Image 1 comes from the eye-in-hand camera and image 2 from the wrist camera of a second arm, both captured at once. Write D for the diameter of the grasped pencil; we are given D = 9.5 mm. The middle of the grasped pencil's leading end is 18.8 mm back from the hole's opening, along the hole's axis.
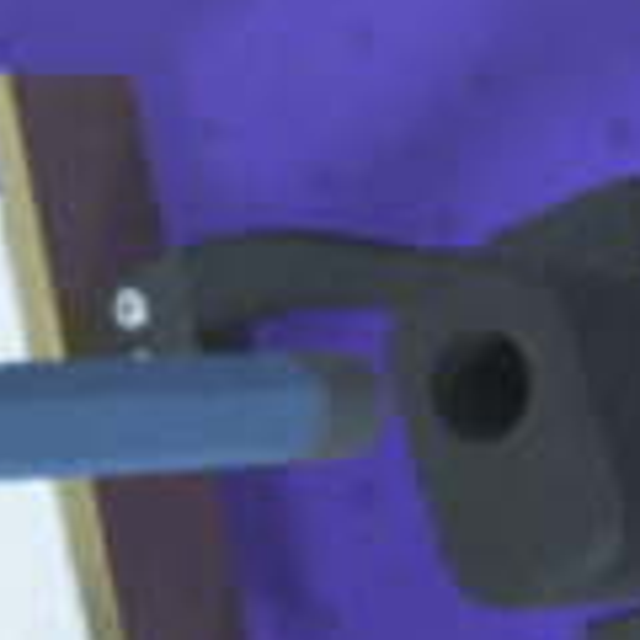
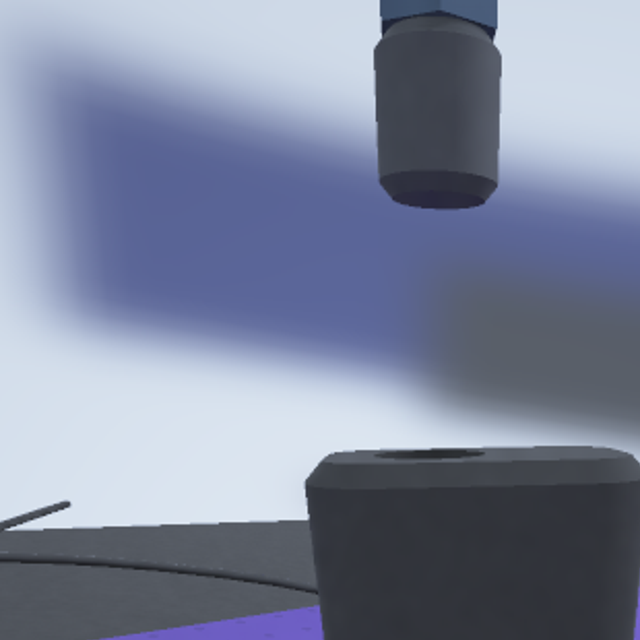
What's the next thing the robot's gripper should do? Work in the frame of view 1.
Tilt the grasped pencil's tail end 2.4 deg up in the image, pivoting on its leading end. Shift the grasped pencil 1.9 mm up in the image and 0.6 mm towards the camera. Then push it straight in.
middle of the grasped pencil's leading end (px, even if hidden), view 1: (347, 404)
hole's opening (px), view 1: (479, 385)
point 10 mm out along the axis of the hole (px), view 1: (414, 384)
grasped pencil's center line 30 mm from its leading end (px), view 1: (110, 416)
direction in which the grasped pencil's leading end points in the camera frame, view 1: [0.77, -0.04, 0.64]
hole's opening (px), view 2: (429, 454)
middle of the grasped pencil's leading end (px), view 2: (438, 200)
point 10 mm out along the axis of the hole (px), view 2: (424, 330)
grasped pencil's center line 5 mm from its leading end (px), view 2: (438, 117)
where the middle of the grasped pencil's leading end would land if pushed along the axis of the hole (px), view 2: (446, 455)
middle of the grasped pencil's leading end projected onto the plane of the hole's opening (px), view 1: (472, 406)
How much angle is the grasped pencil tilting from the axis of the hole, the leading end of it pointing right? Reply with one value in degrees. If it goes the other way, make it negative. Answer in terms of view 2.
-1.8
